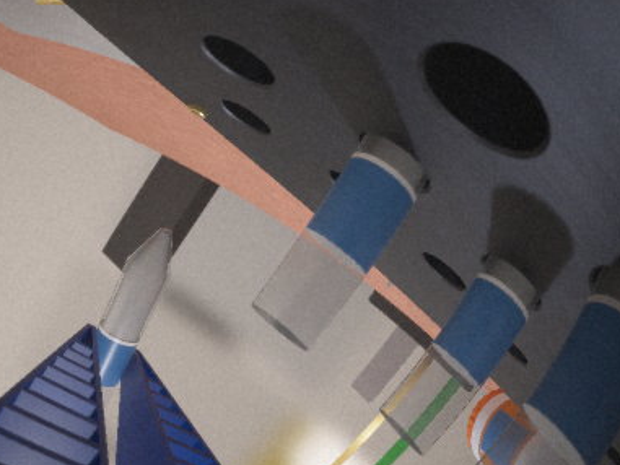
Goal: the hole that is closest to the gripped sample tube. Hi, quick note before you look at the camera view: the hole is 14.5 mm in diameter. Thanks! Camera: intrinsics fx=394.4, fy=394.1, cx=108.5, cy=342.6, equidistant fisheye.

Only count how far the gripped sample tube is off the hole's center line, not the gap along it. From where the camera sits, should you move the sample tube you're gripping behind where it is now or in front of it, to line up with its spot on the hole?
In front
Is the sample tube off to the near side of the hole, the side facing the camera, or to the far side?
far
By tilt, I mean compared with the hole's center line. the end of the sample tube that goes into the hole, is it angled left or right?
left
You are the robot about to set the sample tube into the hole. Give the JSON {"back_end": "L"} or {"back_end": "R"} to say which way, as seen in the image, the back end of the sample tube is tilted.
{"back_end": "R"}
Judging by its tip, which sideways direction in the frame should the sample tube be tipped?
Right
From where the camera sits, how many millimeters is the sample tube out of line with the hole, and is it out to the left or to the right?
0.9 mm, to the left
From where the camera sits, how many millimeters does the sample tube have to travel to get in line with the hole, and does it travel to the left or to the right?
0.9 mm, to the right
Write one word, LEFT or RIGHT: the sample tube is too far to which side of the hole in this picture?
LEFT
